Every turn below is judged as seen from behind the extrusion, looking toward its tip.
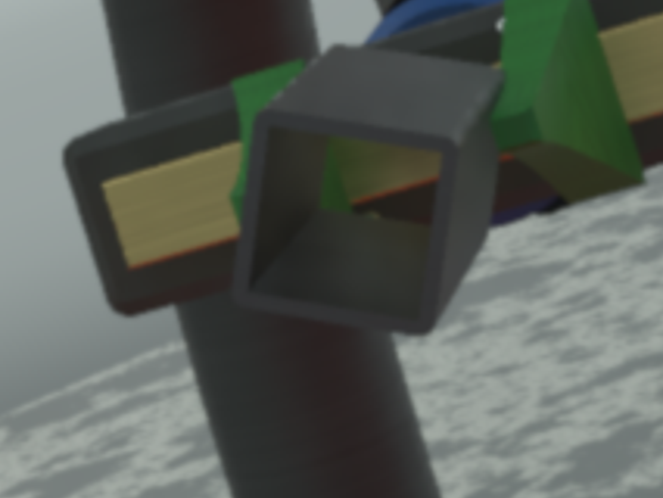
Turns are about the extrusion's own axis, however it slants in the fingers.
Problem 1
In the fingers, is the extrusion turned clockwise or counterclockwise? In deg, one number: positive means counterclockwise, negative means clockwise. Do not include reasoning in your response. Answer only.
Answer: 26
